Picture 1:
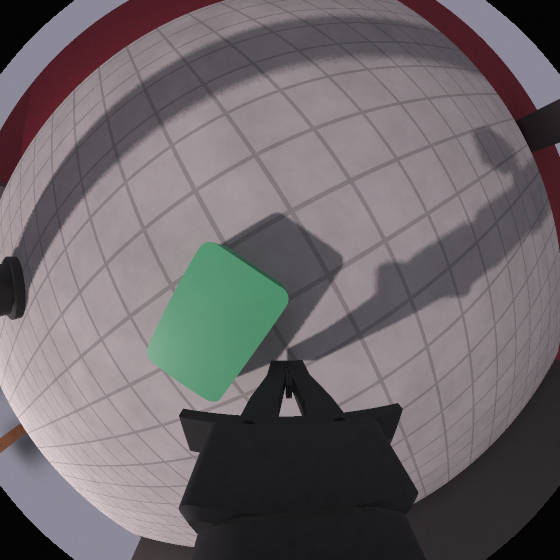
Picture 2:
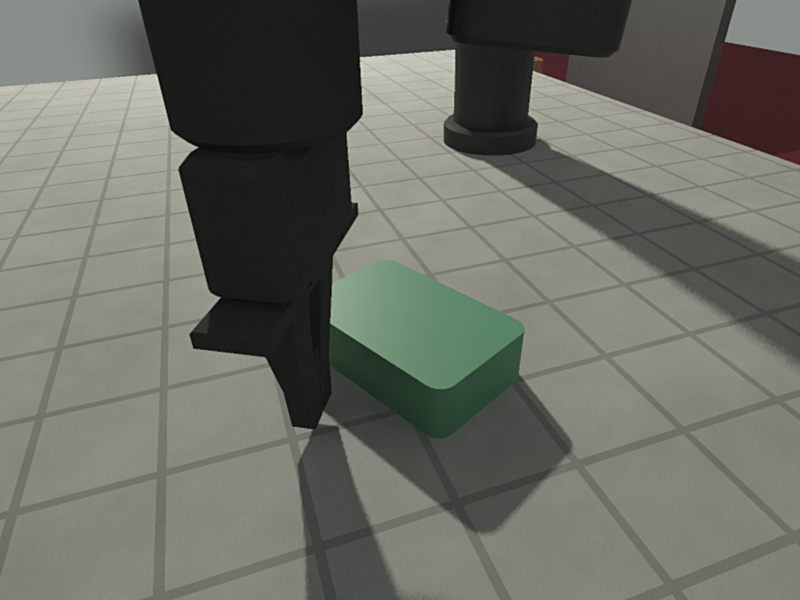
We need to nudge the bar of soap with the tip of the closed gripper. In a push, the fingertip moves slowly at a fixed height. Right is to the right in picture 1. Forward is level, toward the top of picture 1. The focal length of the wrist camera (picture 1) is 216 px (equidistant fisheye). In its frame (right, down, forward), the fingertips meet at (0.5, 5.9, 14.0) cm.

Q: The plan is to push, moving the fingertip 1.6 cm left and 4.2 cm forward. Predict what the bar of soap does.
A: It slides, and turns counterclockwise by about 25° (seen from above).

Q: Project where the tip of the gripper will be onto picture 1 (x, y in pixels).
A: (261, 306)

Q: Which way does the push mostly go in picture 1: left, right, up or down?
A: up

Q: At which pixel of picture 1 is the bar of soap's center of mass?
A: (213, 324)

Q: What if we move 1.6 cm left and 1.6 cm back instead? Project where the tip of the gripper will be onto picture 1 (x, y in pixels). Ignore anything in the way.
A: (264, 385)

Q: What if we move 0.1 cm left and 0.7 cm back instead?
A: (285, 374)

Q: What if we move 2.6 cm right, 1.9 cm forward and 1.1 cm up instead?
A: (328, 346)

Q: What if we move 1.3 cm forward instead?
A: (286, 349)

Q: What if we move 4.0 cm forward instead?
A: (287, 311)
